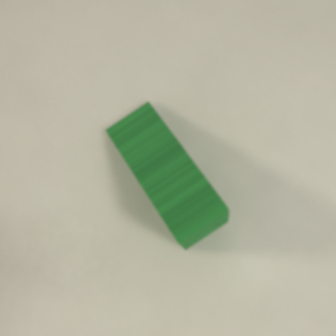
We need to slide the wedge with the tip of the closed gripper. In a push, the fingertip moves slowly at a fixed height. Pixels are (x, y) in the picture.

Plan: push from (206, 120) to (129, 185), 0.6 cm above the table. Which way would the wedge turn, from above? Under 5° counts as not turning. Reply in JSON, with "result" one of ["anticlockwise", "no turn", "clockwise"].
{"result": "anticlockwise"}
